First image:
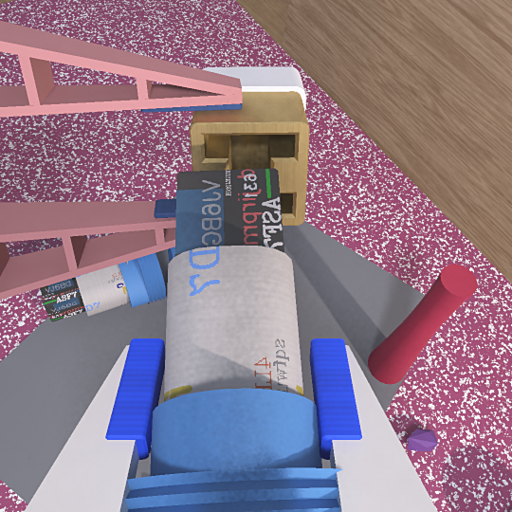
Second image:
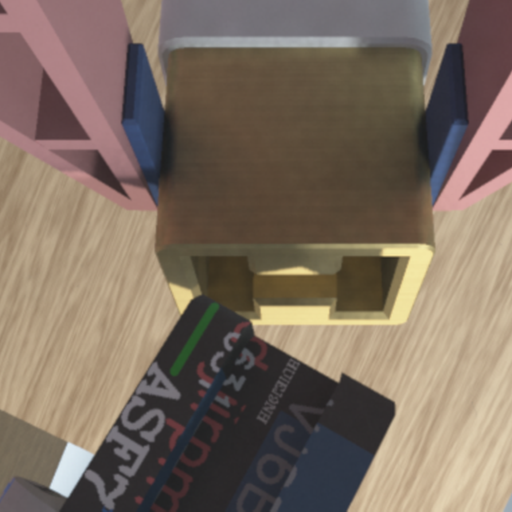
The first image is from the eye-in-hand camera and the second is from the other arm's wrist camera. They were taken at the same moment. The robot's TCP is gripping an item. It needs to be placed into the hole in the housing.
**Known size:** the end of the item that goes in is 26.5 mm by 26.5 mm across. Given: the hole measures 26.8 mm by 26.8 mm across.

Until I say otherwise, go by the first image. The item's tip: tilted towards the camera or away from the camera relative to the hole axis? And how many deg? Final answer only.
29 degrees towards
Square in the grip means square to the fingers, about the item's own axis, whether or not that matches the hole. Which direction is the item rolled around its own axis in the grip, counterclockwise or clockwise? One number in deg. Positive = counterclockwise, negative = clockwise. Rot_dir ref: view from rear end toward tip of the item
0
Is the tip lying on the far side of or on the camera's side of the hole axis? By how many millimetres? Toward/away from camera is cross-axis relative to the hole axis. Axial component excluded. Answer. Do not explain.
0.1 mm to the camera's side
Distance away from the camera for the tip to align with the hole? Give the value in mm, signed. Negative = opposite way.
0.1
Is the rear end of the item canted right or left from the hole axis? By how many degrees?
3 degrees right
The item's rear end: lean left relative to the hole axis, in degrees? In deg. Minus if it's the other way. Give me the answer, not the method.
-3
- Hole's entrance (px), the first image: [250, 177]
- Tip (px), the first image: [229, 195]
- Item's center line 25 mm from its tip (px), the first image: [231, 275]
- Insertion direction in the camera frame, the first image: [-0.01, -0.55, 0.83]
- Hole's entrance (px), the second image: [295, 291]
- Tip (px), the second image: [297, 368]
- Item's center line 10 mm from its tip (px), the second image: [257, 440]
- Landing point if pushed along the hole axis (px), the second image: [297, 277]
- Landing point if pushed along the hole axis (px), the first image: [230, 176]
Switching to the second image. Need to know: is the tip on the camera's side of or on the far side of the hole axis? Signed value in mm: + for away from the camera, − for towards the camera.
-5.9
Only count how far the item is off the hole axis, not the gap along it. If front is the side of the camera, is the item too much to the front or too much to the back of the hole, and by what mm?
Too much to the front, 5.9 mm.
